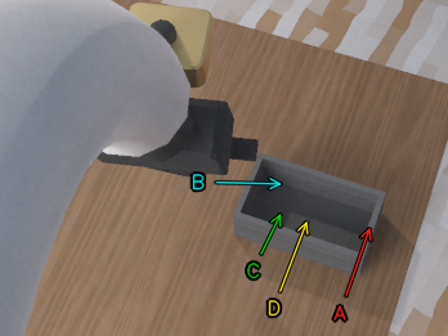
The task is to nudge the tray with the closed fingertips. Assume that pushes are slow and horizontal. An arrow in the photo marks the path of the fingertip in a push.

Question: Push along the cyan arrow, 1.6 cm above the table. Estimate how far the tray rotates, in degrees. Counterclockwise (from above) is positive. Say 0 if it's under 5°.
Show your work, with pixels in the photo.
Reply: The push goes from (215, 182) to (280, 183).
In the photo, it goes mostly right.
The center of mass is at (308, 216).
The push's line passes above the center of mass.
Pushing right, above the center of mass, turns it clockwise.
Answer: -7
